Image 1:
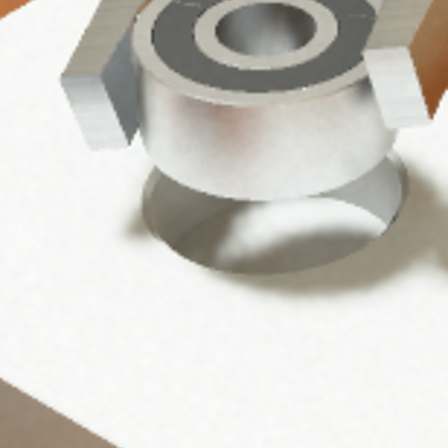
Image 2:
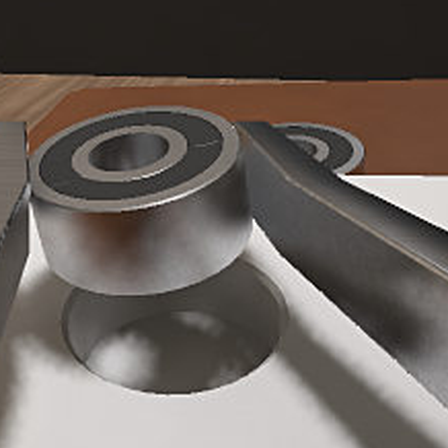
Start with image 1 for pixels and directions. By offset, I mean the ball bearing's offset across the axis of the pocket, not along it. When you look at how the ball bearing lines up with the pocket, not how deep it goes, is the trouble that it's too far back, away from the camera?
No
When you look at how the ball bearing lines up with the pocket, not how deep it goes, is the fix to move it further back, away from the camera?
Yes
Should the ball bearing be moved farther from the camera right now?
Yes
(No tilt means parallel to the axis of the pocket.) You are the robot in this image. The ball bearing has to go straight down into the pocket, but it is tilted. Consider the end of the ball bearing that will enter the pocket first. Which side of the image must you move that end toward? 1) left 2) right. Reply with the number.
2
